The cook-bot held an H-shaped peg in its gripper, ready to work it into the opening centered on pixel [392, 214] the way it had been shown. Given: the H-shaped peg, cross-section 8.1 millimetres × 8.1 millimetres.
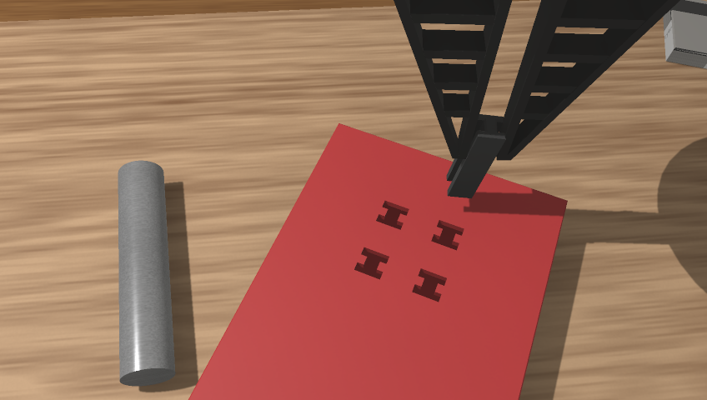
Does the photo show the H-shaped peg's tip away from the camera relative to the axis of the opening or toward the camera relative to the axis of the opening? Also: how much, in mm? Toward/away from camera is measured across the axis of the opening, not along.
11.3 mm away
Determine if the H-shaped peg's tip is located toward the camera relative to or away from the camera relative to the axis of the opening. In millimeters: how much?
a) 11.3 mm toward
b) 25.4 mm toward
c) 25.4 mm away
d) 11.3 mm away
d
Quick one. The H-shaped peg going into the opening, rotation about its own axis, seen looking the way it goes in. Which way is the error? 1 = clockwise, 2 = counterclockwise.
2
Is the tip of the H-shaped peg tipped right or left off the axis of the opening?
left
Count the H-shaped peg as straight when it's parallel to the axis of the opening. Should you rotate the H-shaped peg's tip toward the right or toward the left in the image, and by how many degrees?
Toward the right, 5.1°
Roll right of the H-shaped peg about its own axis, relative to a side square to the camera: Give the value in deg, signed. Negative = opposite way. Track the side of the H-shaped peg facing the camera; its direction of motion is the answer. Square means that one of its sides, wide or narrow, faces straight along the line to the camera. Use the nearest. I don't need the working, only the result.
+25.9
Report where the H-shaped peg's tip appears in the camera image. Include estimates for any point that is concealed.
(458, 187)
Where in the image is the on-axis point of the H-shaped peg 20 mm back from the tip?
(476, 153)
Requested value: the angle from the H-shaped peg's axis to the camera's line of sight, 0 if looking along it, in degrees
35.8
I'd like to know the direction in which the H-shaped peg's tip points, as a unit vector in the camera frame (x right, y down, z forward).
[-0.12, 0.50, 0.86]
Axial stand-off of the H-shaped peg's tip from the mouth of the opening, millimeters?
9.1 mm
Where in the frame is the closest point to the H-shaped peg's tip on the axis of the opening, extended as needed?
(395, 200)
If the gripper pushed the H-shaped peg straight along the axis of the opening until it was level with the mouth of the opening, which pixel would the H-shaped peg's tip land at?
(453, 202)
